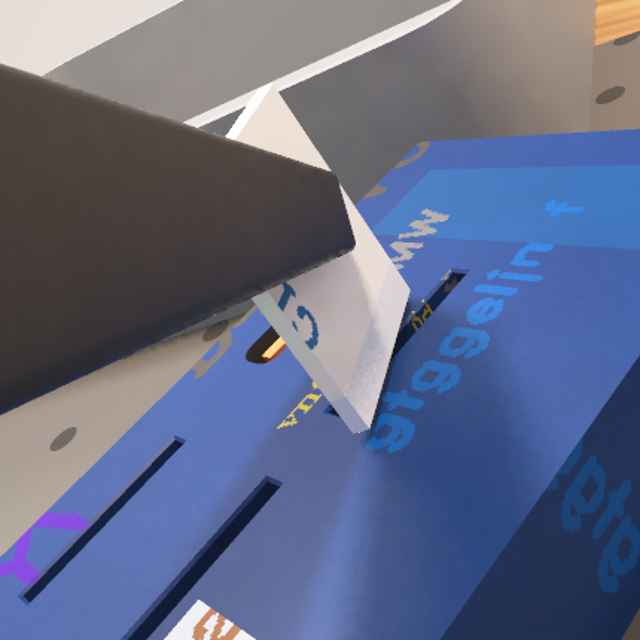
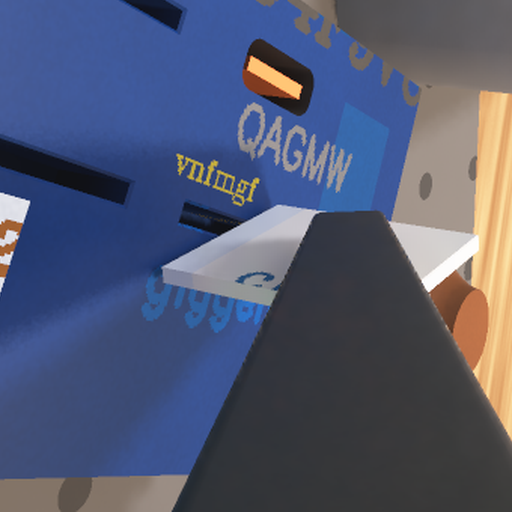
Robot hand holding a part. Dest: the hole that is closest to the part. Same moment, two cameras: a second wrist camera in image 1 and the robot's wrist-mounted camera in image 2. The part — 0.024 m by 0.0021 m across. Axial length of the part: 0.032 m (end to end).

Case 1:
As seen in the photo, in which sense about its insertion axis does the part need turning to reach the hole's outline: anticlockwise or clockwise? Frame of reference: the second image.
clockwise

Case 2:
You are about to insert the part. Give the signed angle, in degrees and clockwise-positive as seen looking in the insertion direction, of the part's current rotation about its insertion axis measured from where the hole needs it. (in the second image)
-31°

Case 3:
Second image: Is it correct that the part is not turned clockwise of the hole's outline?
Yes

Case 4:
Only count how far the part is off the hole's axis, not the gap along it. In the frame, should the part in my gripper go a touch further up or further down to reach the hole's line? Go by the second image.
up

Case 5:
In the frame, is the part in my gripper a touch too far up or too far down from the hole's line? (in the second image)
down

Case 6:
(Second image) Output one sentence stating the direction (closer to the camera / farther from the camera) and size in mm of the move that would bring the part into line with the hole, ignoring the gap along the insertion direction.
Move it 4 mm farther from the camera.

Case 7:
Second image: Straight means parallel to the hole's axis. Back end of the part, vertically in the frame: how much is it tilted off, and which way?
2°, up

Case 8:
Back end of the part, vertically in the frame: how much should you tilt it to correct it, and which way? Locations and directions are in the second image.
2°, down

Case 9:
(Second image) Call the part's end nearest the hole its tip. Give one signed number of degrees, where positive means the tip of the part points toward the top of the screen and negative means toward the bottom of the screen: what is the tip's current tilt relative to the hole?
-2
